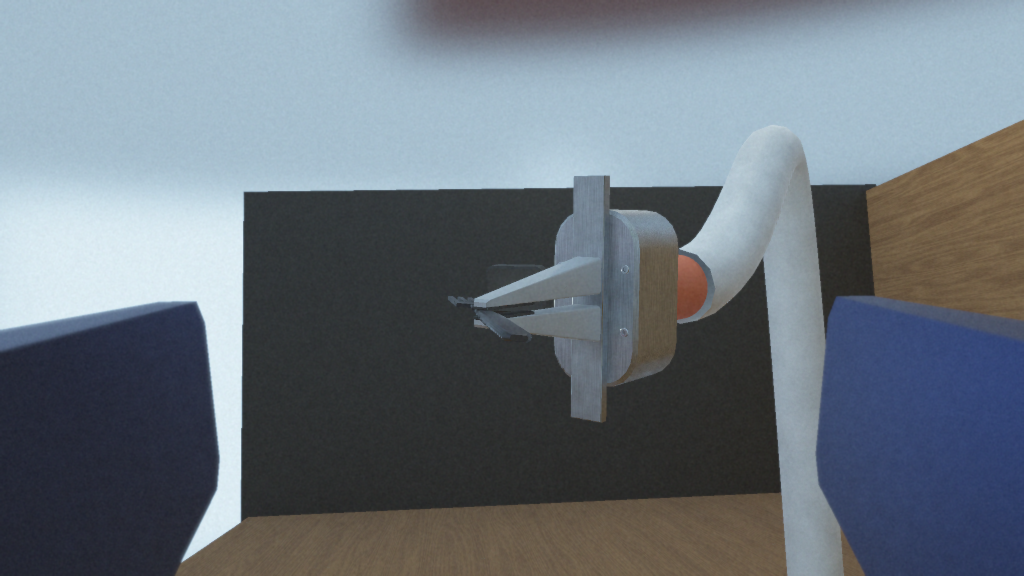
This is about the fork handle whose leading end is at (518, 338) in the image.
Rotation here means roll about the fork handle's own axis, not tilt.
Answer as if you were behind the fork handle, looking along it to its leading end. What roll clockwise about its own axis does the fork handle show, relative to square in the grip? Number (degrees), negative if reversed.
-5.3
